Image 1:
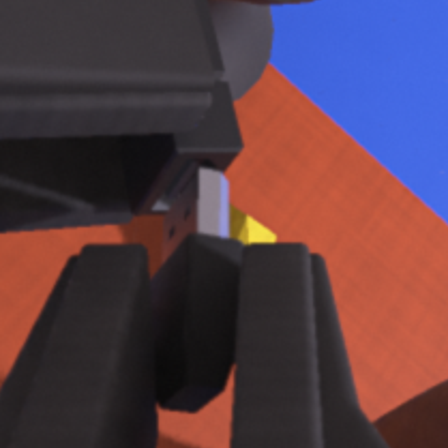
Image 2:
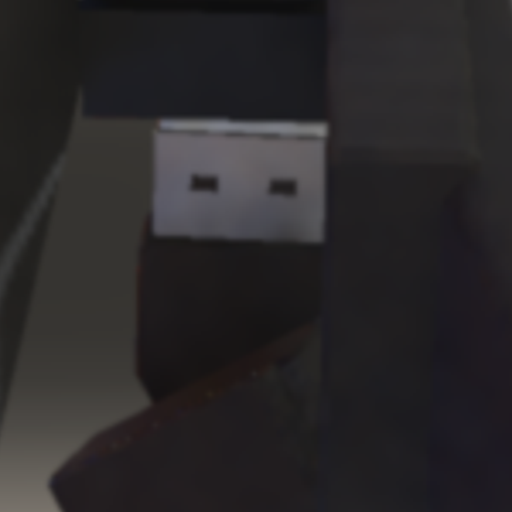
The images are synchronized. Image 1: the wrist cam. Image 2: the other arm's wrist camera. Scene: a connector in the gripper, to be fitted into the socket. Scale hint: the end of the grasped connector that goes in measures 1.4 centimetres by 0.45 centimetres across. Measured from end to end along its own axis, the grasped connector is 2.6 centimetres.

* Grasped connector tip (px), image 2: (247,122)
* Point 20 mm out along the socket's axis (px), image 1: (219,331)
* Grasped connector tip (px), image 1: (198,194)
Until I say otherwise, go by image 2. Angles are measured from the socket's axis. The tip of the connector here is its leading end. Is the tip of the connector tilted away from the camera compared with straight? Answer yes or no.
yes
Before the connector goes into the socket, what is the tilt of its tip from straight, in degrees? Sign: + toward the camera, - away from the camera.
-13.7°
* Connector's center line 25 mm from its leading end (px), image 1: (191,388)
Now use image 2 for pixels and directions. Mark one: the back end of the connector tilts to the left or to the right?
left
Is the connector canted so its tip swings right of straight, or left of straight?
Right
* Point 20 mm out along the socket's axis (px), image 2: (210,290)
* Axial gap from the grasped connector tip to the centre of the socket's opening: 3 mm
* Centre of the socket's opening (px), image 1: (186,185)
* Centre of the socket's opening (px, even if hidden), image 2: (208,89)
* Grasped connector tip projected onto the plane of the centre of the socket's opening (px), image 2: (247,91)
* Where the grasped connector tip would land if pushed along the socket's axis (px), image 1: (193,174)
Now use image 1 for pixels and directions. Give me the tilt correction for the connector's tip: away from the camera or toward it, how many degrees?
Toward the camera, 4.9°
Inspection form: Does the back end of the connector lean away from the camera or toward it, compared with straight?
The back end leans 4.9° toward the camera.
